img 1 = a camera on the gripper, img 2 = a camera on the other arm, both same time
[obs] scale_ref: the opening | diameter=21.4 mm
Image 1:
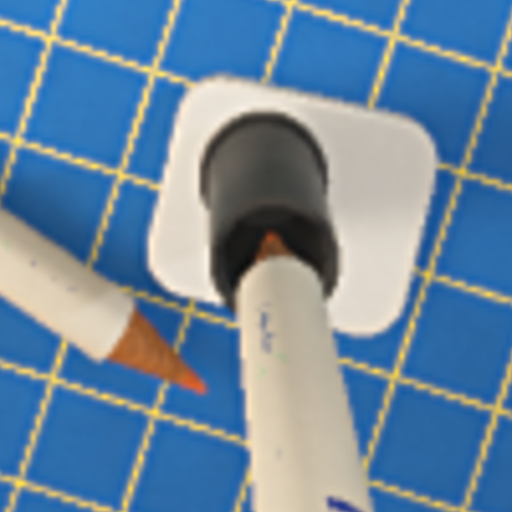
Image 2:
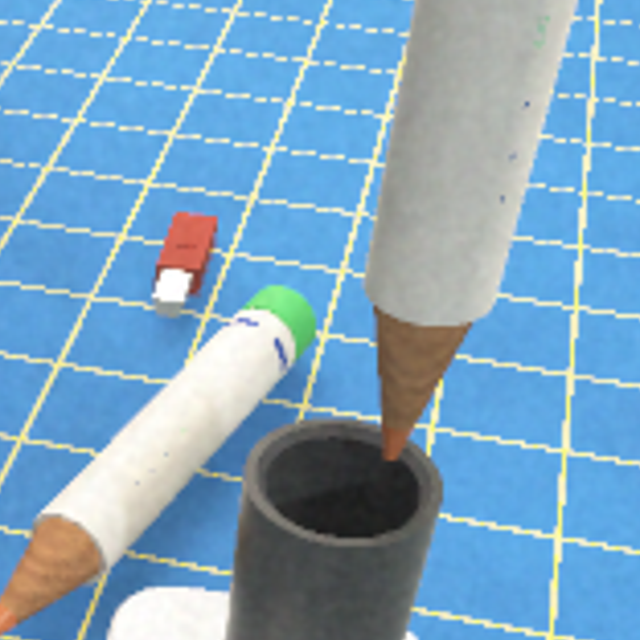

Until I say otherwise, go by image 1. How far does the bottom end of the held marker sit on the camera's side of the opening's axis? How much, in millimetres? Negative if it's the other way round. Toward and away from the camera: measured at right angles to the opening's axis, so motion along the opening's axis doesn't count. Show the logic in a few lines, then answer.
Image 1: leading end at (271, 237), opening at (275, 261)
Image 2: leading end at (390, 457), opening at (343, 479)
Let g be the gap along the axis, d the offset away from image 1's camera, and s the offset to the right in image 1
s ≈ -0.1 mm
In image 1 it looks -4.5 mm out along the axis: 0.42 g + 0.91 d = -4.5
In image 2 it looks 3.8 mm out along the axis: 0.77 g - 0.26 d - 0.58 s = 3.8
Solving: g = 2.8 mm, d = -6.2 mm
Answer: 6.2
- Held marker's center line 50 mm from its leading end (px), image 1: (291, 372)
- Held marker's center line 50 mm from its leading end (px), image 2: (474, 91)
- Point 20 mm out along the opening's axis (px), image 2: (367, 355)
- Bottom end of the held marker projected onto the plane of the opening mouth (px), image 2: (386, 473)
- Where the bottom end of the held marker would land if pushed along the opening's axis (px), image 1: (270, 231)
